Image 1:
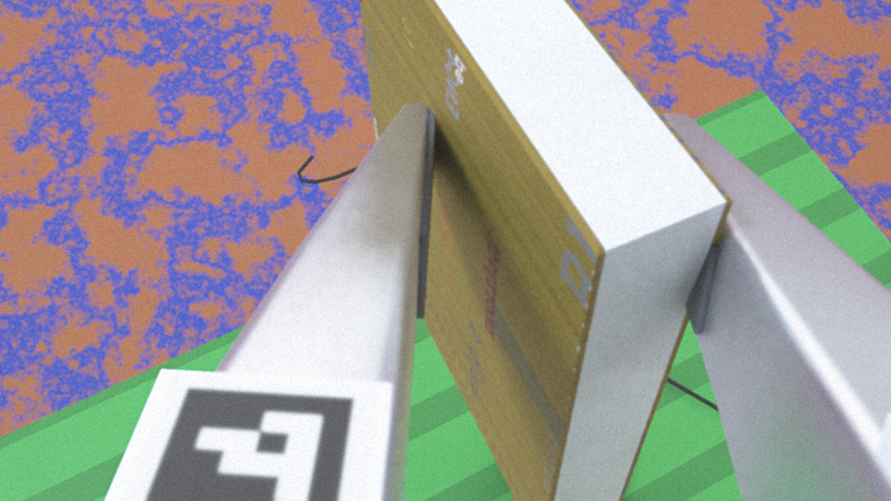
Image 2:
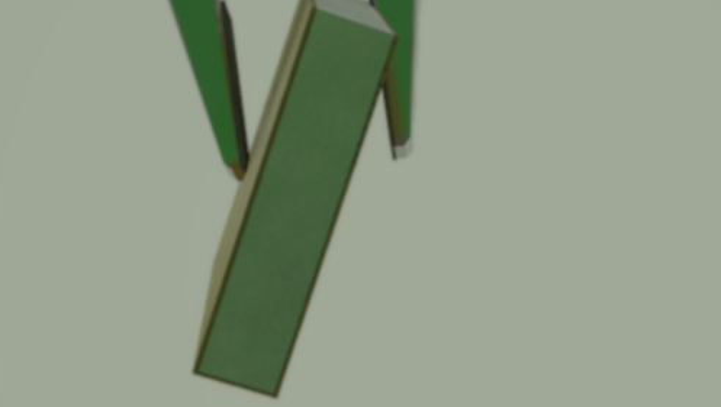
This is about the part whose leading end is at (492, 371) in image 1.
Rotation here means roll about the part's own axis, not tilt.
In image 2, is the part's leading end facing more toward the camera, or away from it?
toward
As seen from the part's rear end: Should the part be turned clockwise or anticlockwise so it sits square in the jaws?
clockwise
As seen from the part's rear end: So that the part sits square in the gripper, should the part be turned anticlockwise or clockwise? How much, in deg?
clockwise, 27.1°
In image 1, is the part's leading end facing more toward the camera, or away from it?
away
